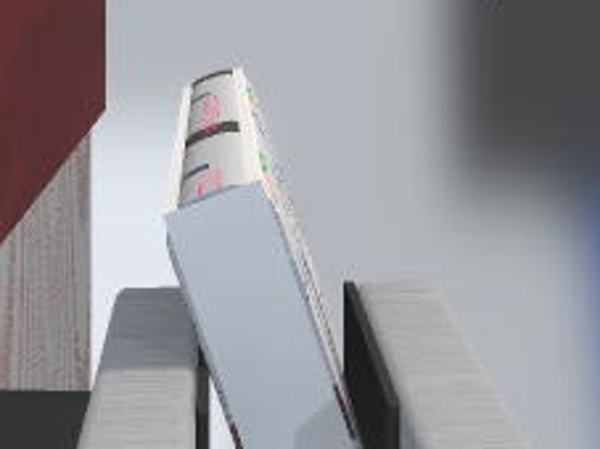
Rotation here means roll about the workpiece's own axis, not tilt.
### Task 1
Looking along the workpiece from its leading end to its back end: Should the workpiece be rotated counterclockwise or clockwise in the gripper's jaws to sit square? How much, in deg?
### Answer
counterclockwise, 19°
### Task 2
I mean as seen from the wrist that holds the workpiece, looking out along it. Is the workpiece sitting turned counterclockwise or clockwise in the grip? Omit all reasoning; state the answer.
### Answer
counterclockwise
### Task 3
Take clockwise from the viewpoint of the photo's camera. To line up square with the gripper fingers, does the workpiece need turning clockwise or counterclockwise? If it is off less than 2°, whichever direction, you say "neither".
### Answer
clockwise
